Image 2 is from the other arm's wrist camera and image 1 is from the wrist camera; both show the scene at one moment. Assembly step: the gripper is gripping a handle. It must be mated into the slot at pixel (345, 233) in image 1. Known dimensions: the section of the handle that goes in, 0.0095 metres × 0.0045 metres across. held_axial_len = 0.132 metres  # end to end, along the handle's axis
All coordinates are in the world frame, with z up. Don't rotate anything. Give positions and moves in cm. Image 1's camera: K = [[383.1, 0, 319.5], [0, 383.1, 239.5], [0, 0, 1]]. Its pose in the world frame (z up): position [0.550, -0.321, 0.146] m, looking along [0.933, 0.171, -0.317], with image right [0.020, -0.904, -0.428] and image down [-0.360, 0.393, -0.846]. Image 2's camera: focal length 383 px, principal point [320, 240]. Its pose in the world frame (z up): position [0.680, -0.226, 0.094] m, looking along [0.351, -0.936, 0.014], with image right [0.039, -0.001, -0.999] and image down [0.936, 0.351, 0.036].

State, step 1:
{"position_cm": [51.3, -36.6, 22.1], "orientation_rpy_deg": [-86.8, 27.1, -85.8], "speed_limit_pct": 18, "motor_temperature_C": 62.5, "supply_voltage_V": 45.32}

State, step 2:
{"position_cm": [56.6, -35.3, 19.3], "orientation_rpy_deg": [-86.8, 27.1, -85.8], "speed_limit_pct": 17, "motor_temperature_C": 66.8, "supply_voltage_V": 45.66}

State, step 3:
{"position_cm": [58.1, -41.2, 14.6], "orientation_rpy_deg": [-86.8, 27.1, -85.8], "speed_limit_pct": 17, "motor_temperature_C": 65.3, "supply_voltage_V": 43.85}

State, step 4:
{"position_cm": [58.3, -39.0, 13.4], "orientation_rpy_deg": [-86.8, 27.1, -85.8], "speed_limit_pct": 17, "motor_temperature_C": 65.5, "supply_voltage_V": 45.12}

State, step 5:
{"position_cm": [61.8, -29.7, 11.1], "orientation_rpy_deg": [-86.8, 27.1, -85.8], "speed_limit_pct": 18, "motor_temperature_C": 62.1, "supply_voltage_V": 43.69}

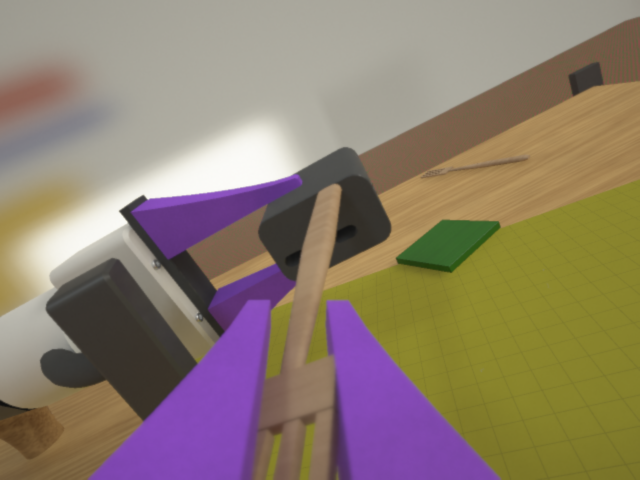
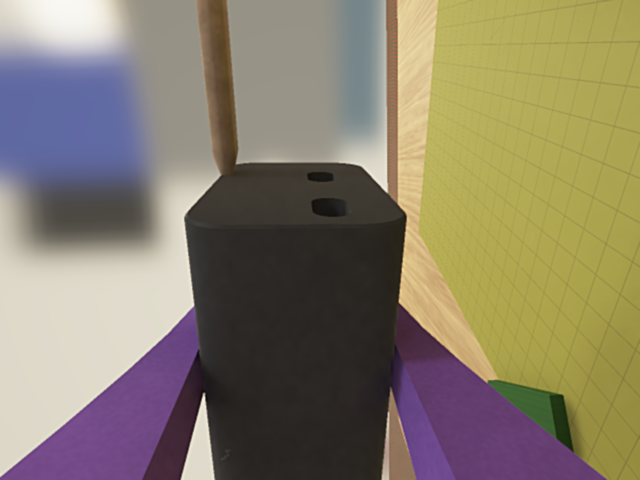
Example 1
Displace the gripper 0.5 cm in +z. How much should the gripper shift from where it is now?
[0.0, 0.0, 0.5]
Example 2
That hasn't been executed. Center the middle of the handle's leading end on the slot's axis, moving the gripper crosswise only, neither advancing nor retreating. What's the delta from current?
[0.1, 0.2, -2.0]
